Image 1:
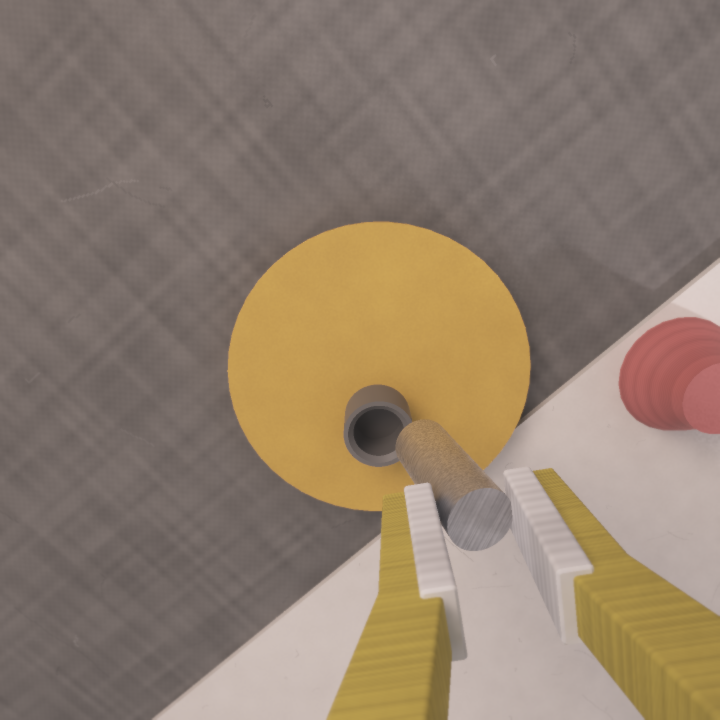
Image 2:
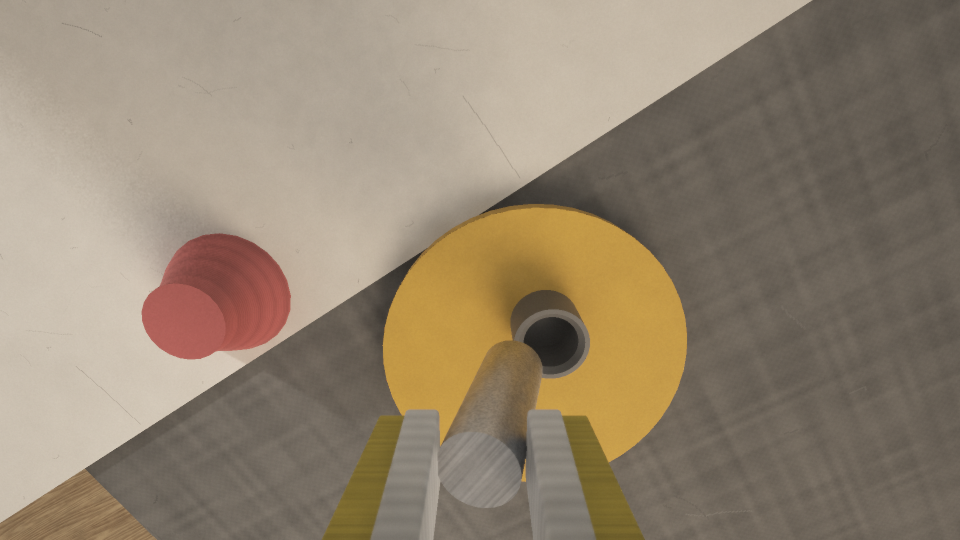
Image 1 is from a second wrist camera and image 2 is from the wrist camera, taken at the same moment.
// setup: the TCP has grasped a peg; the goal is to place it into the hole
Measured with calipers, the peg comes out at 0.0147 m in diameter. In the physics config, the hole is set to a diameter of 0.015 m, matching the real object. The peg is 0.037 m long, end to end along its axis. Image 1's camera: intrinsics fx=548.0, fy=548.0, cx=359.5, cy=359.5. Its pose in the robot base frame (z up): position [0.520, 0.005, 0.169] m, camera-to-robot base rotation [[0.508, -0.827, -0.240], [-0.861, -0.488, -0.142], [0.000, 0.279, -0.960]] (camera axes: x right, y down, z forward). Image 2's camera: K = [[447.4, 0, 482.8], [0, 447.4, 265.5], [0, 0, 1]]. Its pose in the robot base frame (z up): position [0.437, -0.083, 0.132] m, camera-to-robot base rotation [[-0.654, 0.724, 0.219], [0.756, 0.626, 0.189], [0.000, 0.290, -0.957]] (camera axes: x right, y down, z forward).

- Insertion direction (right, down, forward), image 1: [0.00, -0.28, 0.96]
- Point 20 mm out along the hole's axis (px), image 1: (381, 466)
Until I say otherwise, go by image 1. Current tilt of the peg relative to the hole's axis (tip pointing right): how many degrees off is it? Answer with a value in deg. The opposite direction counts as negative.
-13
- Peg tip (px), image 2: (512, 368)
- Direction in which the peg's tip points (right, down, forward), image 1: [-0.22, -0.27, 0.94]
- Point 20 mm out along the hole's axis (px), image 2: (564, 385)
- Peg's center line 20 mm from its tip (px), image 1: (449, 480)
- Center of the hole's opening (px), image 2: (551, 344)
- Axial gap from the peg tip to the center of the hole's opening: 1.2 cm
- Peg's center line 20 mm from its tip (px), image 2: (497, 413)
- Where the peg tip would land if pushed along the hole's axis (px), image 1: (417, 427)
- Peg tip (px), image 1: (421, 444)
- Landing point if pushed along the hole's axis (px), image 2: (509, 345)
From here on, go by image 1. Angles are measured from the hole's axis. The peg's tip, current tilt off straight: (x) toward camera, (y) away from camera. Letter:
x
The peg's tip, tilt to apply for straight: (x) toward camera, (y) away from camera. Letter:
y
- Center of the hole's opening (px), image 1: (379, 434)
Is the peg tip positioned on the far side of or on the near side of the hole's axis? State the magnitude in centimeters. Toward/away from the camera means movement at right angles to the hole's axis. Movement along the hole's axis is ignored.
0.0 cm
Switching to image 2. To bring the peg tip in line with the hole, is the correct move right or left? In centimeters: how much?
Right, 1.1 cm
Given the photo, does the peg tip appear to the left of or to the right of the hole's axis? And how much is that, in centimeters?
Left, 1.1 cm
